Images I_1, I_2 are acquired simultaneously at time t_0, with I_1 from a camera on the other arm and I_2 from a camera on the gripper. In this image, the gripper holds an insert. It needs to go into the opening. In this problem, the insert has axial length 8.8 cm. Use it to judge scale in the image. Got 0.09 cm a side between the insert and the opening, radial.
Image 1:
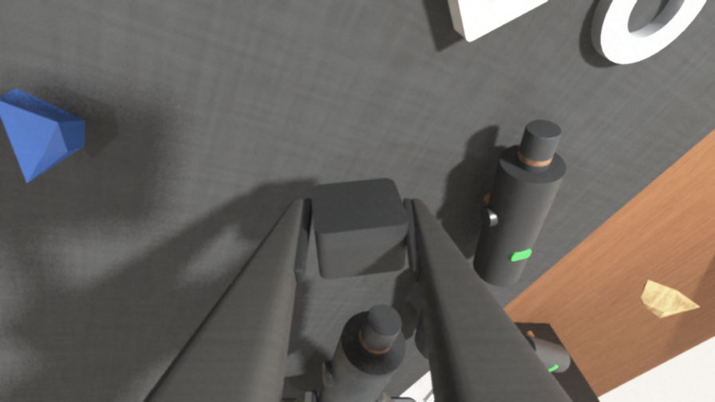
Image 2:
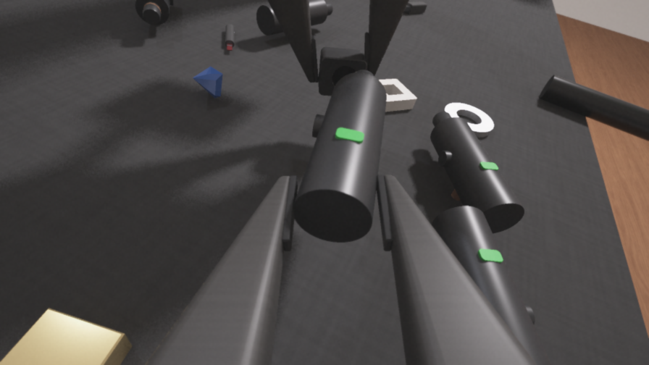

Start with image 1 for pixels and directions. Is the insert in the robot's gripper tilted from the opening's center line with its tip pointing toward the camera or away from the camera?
toward

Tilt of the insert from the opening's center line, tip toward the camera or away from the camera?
toward

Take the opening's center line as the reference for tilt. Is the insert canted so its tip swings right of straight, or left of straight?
Right

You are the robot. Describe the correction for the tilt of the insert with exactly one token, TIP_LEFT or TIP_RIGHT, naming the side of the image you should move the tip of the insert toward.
TIP_LEFT

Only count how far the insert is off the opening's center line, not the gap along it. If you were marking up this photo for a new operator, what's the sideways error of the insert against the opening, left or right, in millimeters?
Right, 7.6 mm

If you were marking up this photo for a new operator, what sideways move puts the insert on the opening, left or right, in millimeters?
Left, 7.6 mm

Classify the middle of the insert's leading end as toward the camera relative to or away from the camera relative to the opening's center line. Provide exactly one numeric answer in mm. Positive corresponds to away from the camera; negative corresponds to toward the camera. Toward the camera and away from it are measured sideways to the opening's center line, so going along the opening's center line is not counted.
-8.0

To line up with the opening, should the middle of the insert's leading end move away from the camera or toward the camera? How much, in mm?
8.0 mm away
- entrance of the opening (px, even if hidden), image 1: (362, 248)
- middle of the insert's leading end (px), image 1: (384, 319)
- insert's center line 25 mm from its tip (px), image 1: (368, 351)
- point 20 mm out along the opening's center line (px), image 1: (363, 289)
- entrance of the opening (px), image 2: (344, 78)
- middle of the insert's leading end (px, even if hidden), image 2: (363, 81)
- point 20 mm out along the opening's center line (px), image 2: (347, 93)
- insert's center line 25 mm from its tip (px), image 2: (356, 108)
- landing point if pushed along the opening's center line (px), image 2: (357, 63)
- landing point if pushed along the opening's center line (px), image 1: (387, 268)

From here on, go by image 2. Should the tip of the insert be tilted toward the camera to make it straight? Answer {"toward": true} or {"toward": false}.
{"toward": false}

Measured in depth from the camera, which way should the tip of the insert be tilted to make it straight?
Away from the camera

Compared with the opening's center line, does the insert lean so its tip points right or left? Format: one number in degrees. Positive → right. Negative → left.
13.4

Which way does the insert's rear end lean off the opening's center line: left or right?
left
